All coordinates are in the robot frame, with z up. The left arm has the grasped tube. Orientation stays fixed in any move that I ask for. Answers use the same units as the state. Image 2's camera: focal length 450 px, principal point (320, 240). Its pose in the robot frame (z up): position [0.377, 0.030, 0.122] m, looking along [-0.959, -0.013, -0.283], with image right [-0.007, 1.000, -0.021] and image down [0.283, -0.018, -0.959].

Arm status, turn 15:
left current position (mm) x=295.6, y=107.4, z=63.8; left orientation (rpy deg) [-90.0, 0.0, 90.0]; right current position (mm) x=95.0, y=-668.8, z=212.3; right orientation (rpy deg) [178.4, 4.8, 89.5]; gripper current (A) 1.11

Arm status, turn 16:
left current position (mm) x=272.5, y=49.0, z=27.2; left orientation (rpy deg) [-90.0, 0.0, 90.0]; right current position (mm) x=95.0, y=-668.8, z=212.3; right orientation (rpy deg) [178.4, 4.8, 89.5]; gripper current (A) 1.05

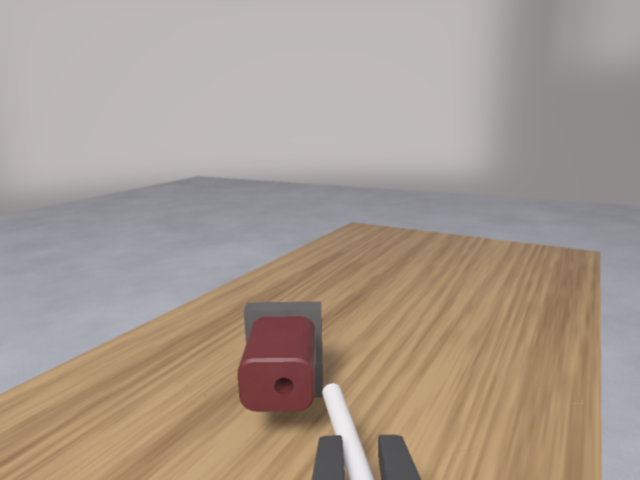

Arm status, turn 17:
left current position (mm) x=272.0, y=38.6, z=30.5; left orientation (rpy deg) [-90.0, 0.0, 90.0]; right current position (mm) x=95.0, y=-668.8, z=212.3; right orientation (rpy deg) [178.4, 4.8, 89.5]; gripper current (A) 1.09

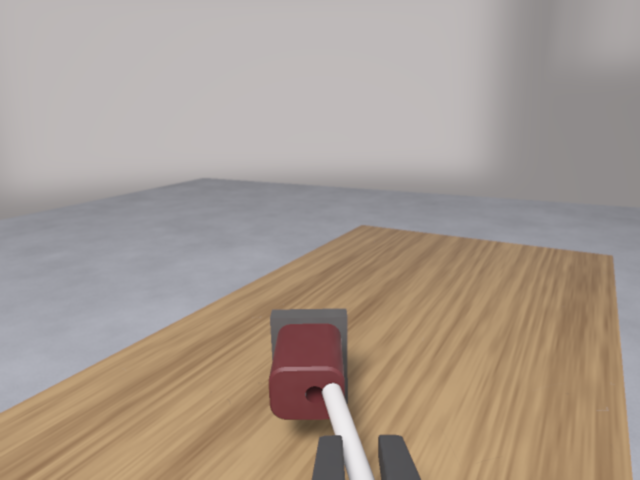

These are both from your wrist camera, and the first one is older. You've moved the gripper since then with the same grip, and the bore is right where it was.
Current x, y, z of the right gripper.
x=95.0, y=-668.8, z=212.3

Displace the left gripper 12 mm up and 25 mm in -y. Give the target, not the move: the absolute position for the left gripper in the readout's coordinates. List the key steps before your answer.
Now at x=272.0, y=38.6, z=30.5
Move by x=0.0, y=-25.0, z=12.0
x: 272.0 + 0.0 = 272.0
y: 38.6 - 25.0 = 13.6
z: 30.5 + 12.0 = 42.5
So: x=272.0, y=13.6, z=42.5

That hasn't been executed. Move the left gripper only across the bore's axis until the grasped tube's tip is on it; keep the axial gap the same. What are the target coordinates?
x=272.0, y=32.9, z=27.4

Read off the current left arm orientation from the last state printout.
[-90.0, 0.0, 90.0]
